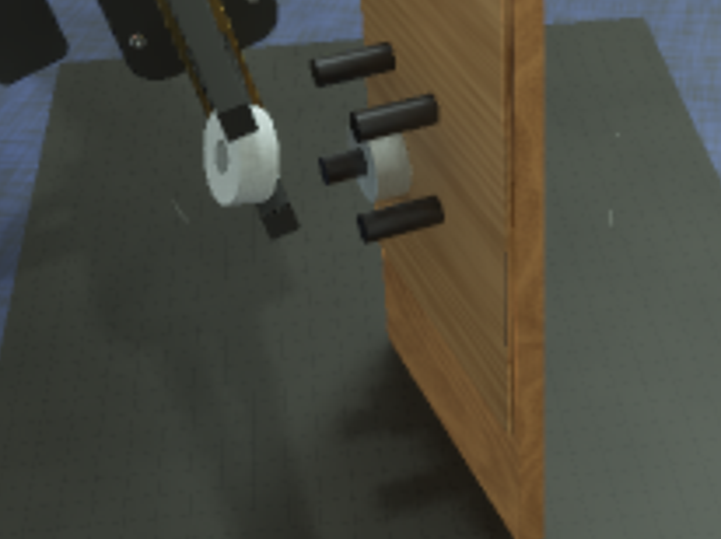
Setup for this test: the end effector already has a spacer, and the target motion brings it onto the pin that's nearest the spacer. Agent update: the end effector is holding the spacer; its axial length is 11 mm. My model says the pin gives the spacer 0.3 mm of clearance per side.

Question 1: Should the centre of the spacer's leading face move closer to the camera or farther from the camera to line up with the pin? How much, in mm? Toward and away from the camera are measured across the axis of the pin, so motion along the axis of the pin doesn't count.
Can't tell exactly from this view: probably between 5 mm closer and 11 mm farther. I'd look again from closer, or from another side.
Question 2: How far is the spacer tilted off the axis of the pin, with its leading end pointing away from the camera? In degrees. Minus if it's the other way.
12
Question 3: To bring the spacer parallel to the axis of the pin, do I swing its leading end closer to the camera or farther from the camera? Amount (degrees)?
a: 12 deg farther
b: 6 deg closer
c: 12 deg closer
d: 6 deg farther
c
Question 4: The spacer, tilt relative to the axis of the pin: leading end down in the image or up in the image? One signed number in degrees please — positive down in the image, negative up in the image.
9
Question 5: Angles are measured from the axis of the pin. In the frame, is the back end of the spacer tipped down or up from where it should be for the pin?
up
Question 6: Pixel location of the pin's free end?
(354,127)
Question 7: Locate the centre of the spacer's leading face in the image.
(259,154)
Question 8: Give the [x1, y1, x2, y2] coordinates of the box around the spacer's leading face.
[241, 107, 279, 201]
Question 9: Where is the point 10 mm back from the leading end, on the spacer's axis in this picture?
(226,156)
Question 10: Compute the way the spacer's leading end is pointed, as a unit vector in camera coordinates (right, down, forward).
[0.86, -0.06, 0.51]
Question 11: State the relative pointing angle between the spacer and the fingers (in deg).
99 deg
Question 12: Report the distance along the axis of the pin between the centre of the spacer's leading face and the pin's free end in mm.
28 mm
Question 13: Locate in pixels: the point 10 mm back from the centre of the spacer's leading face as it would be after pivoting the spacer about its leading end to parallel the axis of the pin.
(224,162)
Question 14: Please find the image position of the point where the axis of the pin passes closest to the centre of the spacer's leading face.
(259,150)
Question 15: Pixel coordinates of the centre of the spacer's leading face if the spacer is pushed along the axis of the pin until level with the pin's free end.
(355,131)
